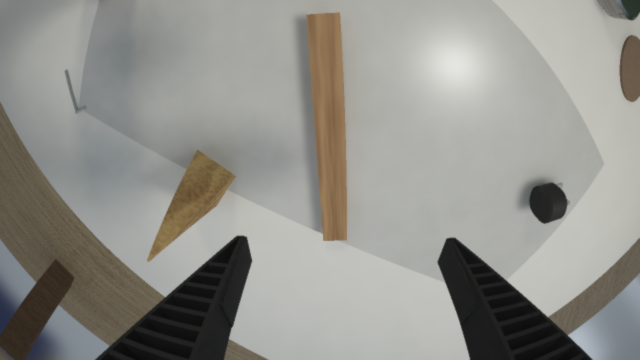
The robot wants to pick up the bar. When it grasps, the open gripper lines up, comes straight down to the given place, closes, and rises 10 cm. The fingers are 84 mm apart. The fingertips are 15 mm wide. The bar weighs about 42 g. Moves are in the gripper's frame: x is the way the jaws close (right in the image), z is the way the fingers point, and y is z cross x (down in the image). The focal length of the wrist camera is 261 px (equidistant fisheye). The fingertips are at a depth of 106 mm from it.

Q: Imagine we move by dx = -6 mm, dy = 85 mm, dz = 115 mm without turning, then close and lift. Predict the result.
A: It's held firmly, and lifts cleanly.

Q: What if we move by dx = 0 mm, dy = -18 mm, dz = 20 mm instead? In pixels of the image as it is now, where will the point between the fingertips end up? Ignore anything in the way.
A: (348, 190)

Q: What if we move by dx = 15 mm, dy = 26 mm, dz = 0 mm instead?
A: (374, 290)

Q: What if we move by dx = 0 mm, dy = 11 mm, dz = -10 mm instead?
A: (347, 289)

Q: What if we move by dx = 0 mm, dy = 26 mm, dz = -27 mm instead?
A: (346, 340)

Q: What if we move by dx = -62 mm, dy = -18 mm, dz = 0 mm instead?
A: (198, 211)

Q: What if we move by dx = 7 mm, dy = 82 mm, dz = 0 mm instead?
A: (348, 339)

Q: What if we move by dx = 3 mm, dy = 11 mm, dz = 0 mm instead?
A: (352, 269)
